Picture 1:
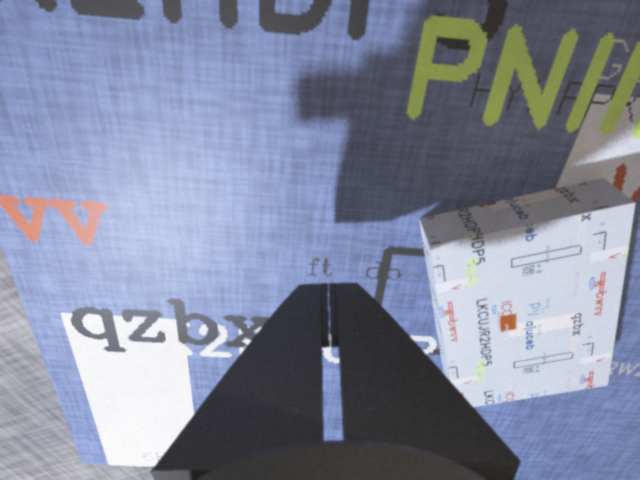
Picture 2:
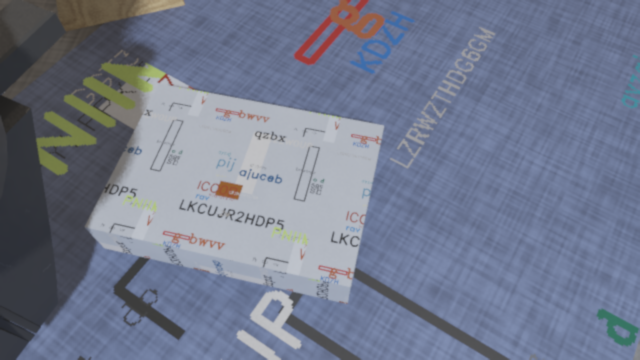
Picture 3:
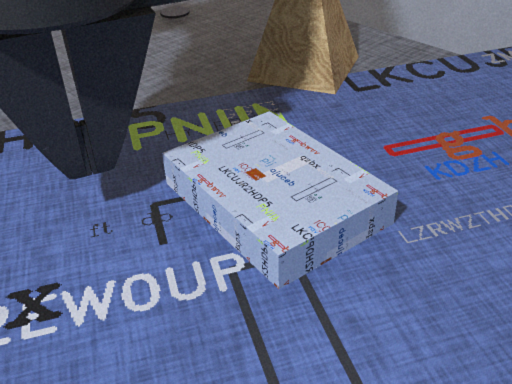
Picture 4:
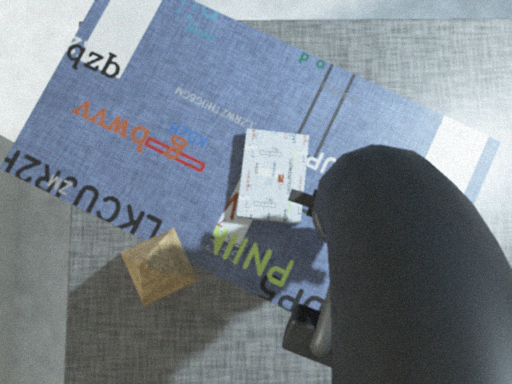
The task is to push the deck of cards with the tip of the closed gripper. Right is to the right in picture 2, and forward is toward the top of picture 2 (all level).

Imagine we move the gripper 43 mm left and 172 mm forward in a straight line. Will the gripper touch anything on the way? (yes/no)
yes
